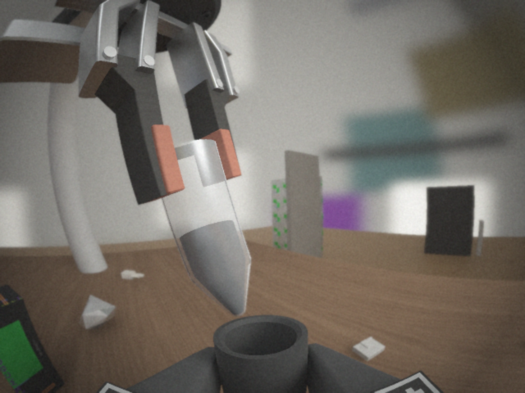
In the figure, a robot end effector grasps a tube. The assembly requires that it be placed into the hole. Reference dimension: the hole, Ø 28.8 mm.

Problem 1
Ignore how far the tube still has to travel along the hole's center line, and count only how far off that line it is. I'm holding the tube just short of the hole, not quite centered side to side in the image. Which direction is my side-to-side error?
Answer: Leftward.

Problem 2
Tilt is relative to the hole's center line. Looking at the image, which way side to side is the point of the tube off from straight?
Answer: Right

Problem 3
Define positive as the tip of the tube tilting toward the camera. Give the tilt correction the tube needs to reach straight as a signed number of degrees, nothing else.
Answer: 12.8

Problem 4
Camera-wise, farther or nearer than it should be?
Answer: Farther
